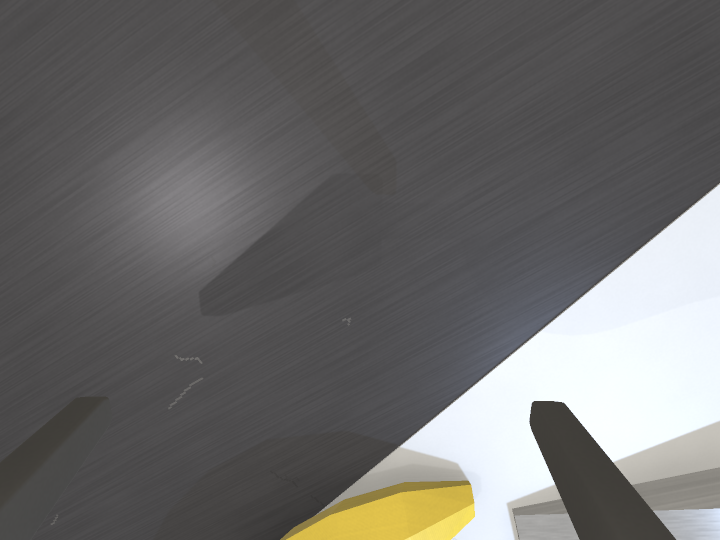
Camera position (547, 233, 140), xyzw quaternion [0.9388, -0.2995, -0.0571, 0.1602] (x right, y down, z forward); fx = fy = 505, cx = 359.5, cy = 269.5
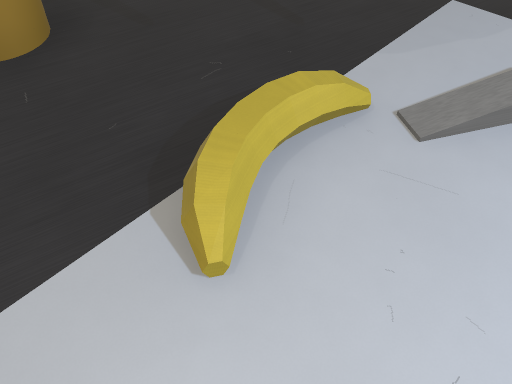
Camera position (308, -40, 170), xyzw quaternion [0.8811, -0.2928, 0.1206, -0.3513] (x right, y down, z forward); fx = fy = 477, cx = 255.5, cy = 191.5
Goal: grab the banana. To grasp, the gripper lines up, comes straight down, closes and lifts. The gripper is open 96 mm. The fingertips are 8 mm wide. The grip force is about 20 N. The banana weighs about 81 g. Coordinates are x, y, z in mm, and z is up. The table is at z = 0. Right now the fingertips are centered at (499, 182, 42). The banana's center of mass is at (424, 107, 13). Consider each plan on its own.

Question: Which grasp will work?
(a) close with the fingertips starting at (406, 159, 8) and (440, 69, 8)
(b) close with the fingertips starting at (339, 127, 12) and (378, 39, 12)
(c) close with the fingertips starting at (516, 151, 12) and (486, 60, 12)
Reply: (a)

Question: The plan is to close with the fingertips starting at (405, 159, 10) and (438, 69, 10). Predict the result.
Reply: It's held firmly, and lifts cleanly.

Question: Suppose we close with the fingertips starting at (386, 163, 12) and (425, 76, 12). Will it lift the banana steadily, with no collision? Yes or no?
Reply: Yes

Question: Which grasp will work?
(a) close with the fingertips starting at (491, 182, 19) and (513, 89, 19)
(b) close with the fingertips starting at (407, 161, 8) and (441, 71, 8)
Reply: (b)
